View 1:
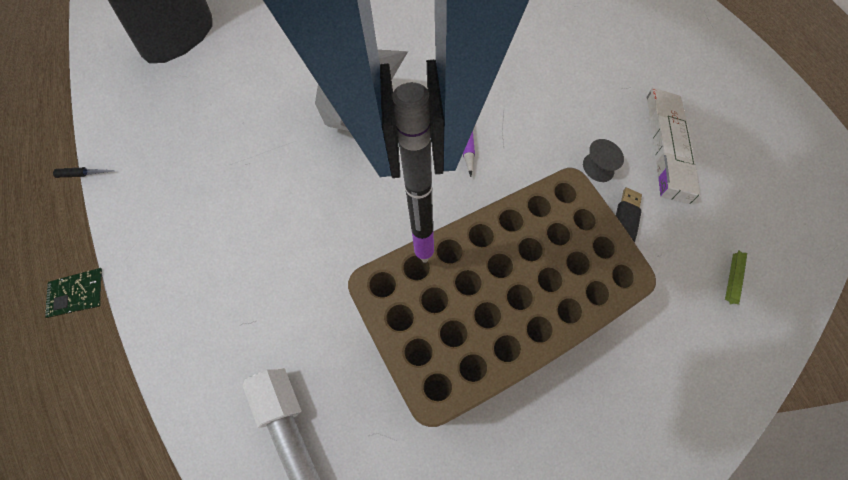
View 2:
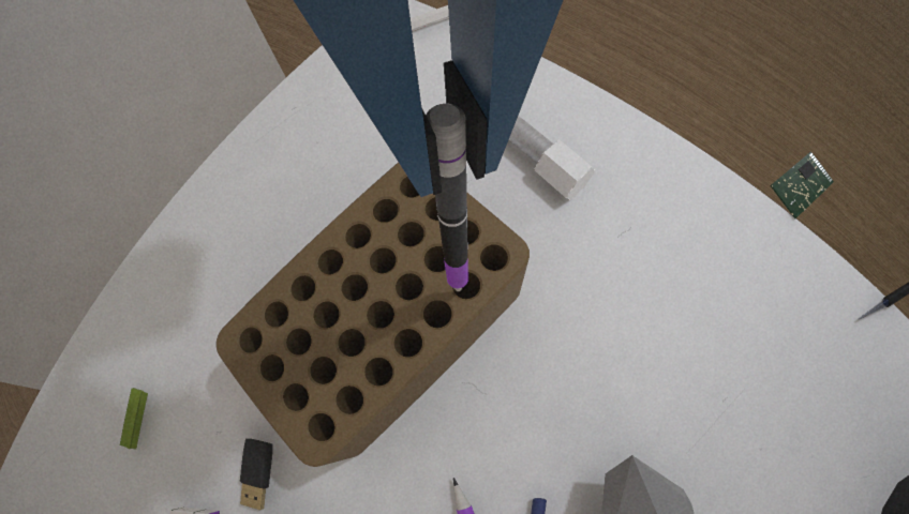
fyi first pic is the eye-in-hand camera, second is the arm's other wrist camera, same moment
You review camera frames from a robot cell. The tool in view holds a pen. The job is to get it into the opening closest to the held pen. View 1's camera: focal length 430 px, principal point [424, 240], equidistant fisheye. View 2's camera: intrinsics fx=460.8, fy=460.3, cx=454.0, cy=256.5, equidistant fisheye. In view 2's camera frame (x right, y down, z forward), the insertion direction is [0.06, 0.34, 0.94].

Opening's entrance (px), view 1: [416, 267]
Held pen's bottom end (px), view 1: [425, 263]
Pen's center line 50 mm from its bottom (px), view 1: [420, 210]
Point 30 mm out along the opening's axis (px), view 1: [416, 237]
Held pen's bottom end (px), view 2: [458, 291]
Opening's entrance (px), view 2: [466, 284]
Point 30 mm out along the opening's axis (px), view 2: [462, 258]
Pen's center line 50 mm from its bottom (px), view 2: [454, 237]
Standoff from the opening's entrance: 0.2 mm
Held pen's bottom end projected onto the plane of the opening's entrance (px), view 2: [458, 291]
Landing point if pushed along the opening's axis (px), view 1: [425, 263]
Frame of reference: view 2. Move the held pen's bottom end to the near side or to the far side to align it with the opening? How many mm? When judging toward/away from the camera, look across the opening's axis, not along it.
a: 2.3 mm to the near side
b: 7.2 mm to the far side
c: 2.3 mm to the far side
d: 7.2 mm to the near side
c
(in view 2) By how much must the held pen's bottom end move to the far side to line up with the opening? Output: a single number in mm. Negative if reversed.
2.3
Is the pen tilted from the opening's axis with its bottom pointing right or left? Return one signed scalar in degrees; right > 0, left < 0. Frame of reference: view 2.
-2
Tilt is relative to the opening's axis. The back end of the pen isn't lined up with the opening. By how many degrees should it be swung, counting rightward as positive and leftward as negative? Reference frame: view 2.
-2°
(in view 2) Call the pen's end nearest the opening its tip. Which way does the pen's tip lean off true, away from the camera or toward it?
Toward
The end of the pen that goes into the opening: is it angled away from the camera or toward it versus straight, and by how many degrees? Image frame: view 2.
Toward the camera, 2°
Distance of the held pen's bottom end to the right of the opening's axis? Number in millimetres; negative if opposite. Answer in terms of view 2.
-3.4
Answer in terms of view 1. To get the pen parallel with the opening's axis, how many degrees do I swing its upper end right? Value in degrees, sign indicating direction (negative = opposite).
2
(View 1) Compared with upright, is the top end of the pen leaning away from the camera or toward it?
toward
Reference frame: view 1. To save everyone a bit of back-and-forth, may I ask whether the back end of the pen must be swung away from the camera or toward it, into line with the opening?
Away
